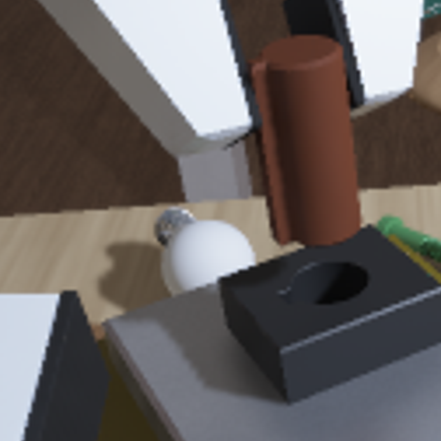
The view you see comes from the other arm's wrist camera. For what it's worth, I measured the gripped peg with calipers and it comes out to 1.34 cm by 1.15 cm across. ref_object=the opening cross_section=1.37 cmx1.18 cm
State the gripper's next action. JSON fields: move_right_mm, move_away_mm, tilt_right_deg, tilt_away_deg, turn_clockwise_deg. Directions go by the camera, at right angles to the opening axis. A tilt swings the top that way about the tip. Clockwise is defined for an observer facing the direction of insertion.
{"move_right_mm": -0.1, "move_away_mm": 0.0, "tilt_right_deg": 0, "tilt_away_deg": 0, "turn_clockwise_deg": 0}

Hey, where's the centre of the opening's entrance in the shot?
(329, 281)

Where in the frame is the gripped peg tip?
(323, 229)

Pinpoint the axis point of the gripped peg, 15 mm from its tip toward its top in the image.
(311, 136)

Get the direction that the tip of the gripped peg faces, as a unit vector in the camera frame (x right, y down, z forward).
[0.07, 0.83, 0.55]

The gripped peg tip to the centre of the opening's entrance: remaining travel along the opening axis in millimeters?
9 mm

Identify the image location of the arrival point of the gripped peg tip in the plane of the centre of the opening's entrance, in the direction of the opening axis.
(330, 281)

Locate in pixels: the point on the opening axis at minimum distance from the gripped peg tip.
(322, 229)
